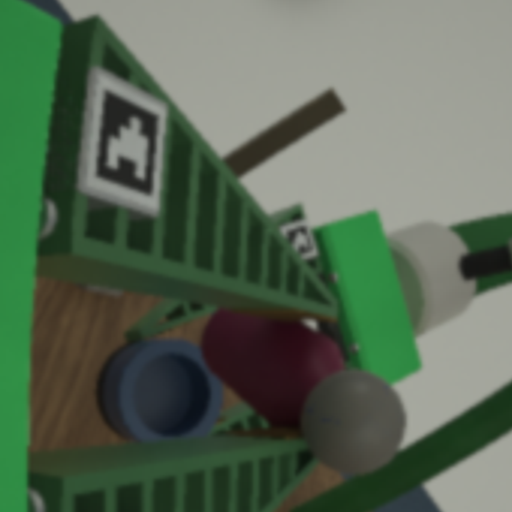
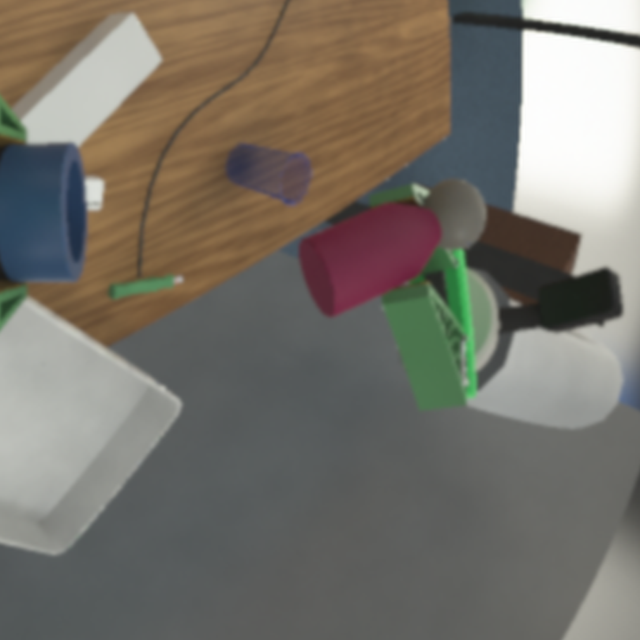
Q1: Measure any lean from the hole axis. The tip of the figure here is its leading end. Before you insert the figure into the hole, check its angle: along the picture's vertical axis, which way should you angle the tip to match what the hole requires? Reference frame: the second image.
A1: Up
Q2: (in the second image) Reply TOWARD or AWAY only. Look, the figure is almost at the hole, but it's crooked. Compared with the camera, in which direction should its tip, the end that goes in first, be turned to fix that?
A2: AWAY
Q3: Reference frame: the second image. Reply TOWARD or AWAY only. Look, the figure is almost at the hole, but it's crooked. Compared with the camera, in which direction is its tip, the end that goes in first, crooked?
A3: TOWARD
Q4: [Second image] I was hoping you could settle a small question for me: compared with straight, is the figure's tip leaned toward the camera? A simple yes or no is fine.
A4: Yes
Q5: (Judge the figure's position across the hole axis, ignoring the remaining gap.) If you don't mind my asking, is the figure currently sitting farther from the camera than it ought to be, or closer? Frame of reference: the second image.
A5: farther
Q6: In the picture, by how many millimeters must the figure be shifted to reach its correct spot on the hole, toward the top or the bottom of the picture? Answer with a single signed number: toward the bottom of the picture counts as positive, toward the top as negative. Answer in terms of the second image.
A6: -21 mm
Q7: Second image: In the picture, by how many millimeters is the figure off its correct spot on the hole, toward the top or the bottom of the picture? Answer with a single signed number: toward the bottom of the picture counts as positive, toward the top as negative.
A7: +21 mm
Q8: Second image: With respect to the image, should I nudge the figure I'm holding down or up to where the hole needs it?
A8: up
